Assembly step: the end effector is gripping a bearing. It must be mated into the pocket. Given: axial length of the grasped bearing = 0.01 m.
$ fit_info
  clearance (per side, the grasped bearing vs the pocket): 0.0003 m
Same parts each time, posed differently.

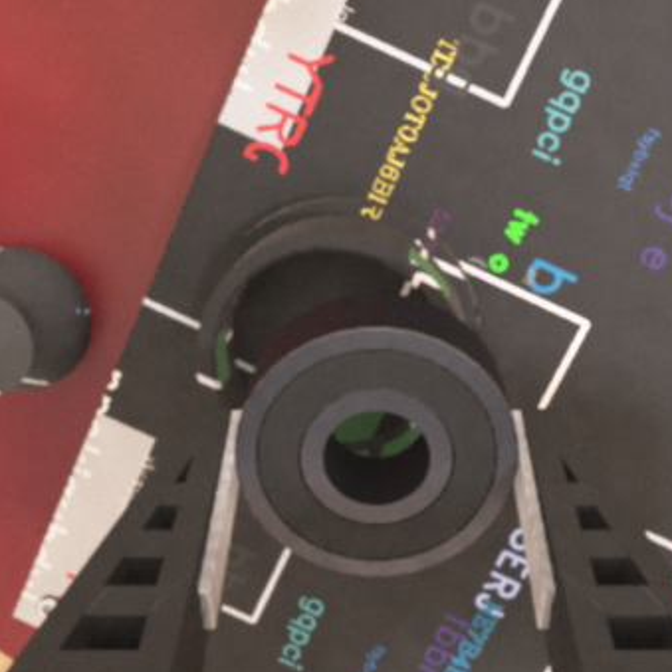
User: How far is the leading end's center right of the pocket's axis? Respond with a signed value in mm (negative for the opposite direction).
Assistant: 7.7

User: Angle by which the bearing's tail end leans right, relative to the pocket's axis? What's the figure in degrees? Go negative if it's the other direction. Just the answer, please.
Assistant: 6.3

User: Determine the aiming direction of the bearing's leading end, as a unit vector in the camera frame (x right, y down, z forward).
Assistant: [0.00, -0.30, 0.95]

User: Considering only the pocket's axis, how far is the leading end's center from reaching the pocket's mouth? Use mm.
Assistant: 15.4 mm

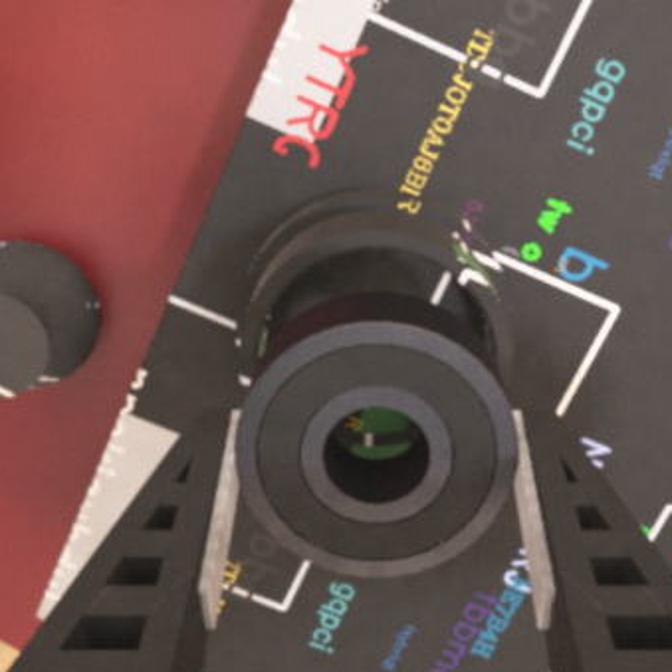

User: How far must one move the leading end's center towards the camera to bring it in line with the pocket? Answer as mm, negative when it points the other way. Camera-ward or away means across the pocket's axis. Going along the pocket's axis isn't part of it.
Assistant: 0.0

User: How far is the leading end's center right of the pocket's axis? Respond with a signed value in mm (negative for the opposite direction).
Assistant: 0.1

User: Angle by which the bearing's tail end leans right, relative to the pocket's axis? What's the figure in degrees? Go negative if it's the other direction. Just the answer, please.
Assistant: -0.1

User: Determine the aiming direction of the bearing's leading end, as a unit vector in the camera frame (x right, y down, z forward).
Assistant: [0.00, -0.26, 0.97]

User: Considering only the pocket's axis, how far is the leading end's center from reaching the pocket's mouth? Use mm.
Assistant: 15.6 mm

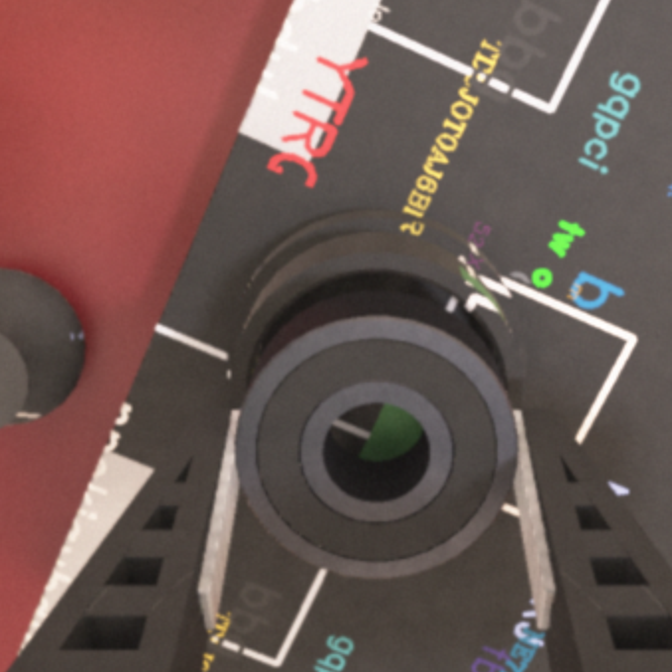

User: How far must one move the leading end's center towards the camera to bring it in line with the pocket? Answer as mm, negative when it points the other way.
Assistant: 0.1

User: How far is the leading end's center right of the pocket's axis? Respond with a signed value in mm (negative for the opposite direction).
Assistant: 0.0

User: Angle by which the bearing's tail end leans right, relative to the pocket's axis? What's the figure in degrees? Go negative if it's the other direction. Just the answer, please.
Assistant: -0.1

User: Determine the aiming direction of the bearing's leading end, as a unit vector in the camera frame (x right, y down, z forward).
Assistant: [0.00, -0.21, 0.98]

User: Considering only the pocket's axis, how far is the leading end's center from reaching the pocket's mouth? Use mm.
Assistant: 5.9 mm

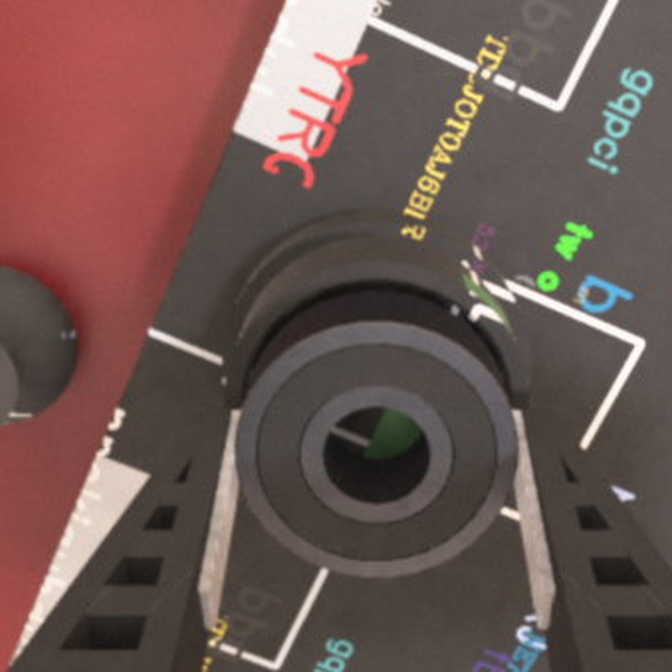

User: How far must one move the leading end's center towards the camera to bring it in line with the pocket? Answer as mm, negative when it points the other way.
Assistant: 0.0

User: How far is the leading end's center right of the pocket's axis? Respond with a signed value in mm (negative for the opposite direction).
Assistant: 0.0

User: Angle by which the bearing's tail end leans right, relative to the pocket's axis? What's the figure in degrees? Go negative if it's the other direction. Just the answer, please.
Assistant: 0.0

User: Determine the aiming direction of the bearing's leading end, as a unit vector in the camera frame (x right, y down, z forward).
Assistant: [0.00, -0.26, 0.97]

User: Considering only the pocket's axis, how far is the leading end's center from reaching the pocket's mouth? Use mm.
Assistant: 1.8 mm

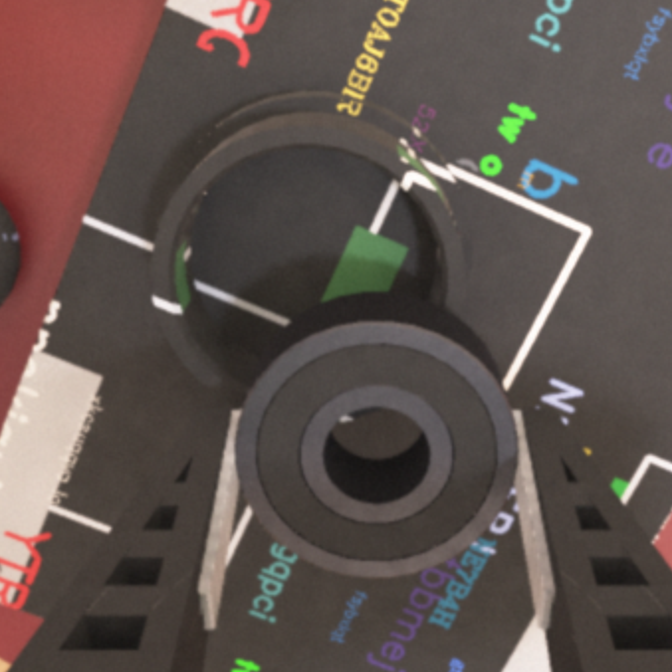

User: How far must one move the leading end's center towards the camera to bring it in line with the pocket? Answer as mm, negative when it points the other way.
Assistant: 15.4

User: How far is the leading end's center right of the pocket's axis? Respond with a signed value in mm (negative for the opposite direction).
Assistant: 9.9

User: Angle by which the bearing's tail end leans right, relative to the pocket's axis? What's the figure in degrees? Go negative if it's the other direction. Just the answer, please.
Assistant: 0.0

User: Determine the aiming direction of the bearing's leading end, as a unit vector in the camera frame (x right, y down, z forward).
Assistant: [0.00, -0.26, 0.97]

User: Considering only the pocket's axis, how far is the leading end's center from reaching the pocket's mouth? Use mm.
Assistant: 3.1 mm

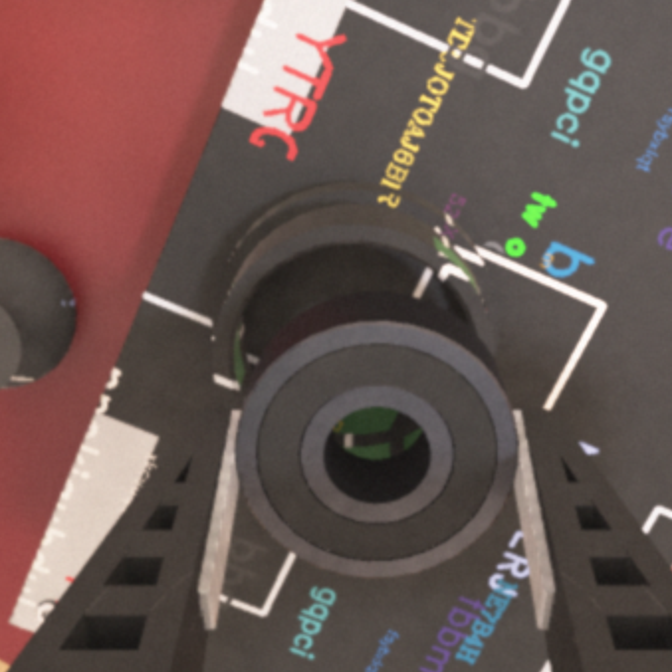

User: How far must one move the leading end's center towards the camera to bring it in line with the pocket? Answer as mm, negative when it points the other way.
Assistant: 1.8

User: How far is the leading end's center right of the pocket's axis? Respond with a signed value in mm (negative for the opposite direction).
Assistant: 3.0

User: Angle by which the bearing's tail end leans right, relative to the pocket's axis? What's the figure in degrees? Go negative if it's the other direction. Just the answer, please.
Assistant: 0.4

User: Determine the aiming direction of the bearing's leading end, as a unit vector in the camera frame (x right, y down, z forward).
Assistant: [-0.01, -0.26, 0.97]

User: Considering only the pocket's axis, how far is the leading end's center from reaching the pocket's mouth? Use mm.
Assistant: 12.1 mm

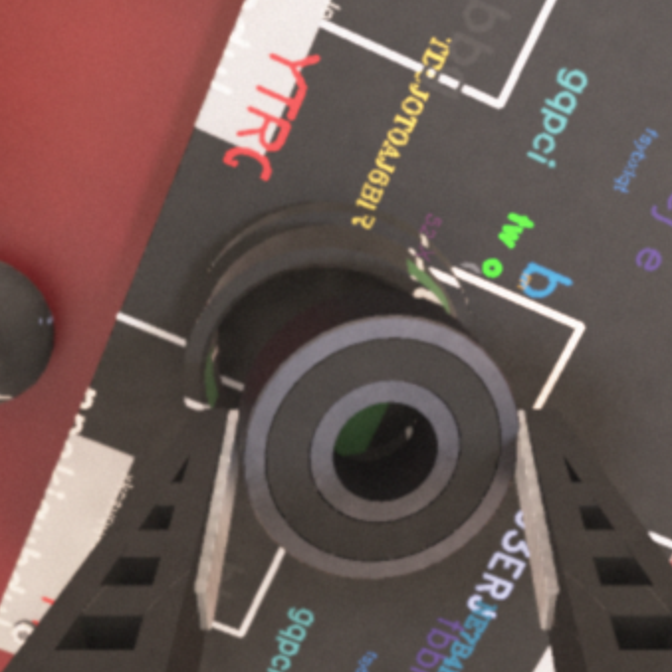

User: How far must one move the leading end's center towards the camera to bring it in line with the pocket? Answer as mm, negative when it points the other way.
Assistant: -1.1

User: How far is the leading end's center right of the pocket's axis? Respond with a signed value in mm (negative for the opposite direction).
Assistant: 5.8

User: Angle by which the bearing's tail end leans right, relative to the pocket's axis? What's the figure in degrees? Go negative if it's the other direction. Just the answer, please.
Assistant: 10.8

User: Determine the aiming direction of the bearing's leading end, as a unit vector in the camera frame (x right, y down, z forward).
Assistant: [-0.19, -0.21, 0.96]

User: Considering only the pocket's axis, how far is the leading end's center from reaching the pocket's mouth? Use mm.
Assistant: 10.2 mm

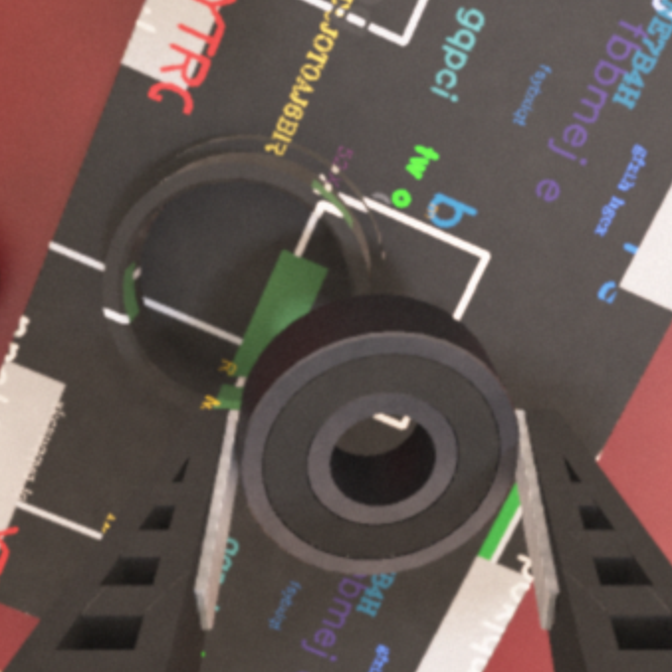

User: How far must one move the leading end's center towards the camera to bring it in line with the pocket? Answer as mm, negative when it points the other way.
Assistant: 4.1

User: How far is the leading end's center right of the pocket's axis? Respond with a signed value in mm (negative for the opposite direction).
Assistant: 21.0

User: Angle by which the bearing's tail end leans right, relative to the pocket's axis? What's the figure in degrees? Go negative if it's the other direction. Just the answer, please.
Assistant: 10.0

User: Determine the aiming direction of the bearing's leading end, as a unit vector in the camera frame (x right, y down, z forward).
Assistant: [-0.14, -0.34, 0.93]

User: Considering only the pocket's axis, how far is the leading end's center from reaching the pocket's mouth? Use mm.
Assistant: 20.6 mm
